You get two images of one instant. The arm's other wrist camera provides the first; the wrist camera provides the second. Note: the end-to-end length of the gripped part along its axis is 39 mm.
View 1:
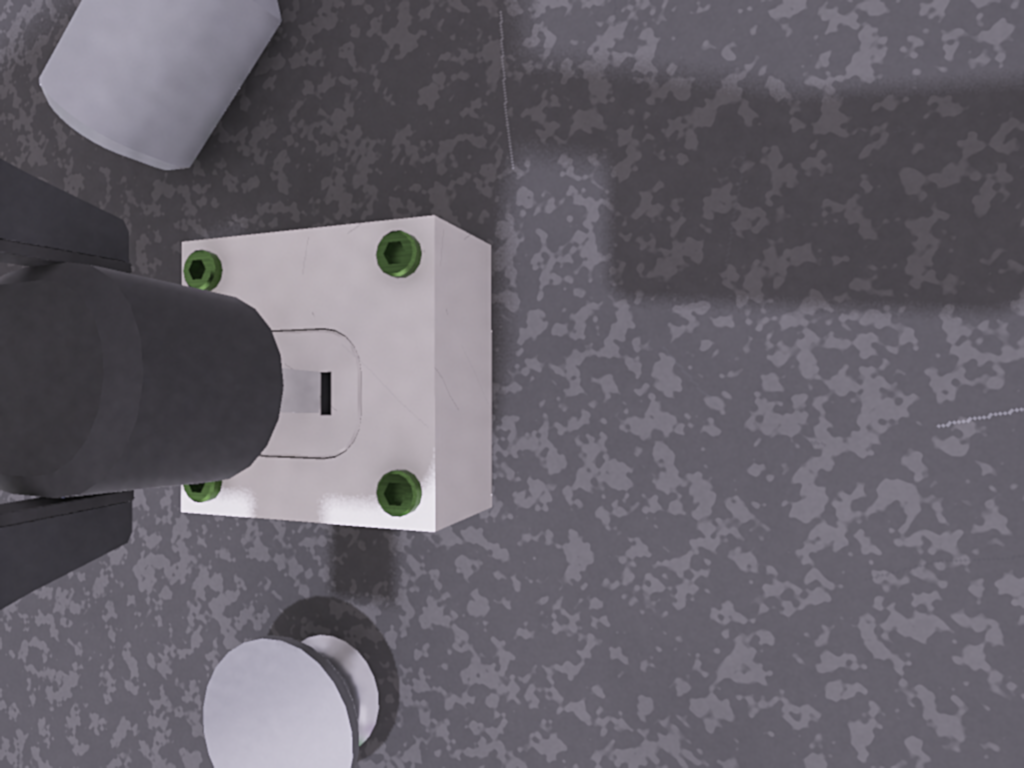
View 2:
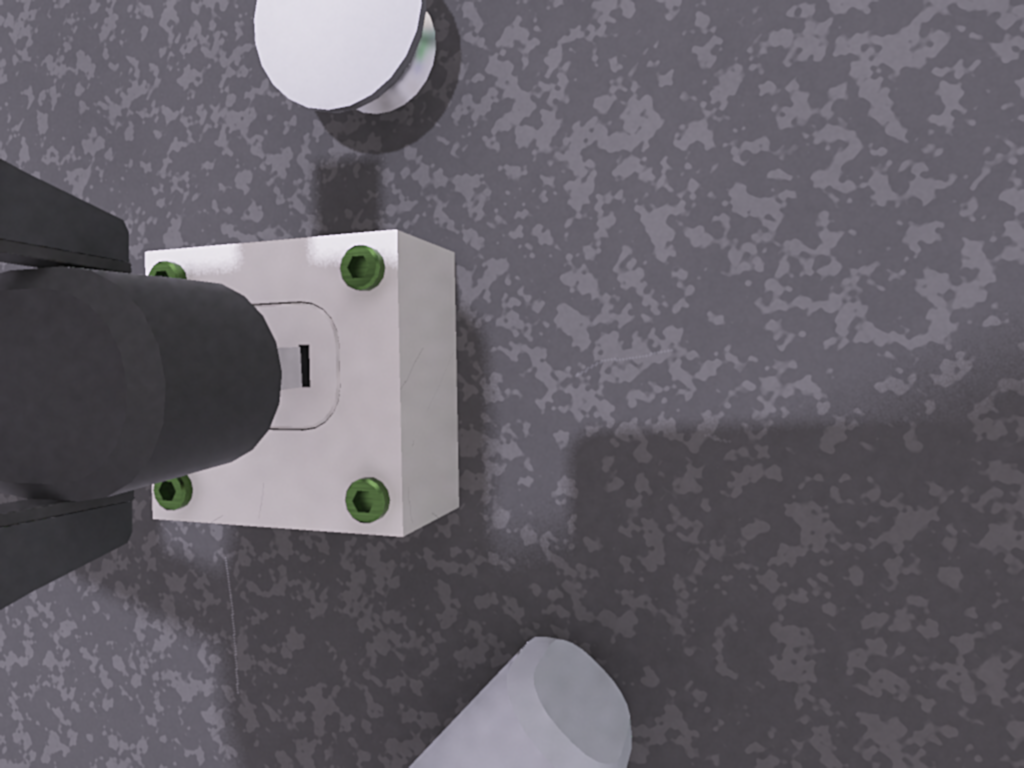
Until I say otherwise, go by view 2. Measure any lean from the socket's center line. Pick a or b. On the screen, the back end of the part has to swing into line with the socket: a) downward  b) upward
b
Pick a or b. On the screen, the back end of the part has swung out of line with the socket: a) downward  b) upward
a
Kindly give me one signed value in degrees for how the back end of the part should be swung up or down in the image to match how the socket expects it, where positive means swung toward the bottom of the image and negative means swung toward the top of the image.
-2.5°
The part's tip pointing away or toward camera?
away
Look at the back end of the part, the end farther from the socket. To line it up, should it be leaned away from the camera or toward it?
Away
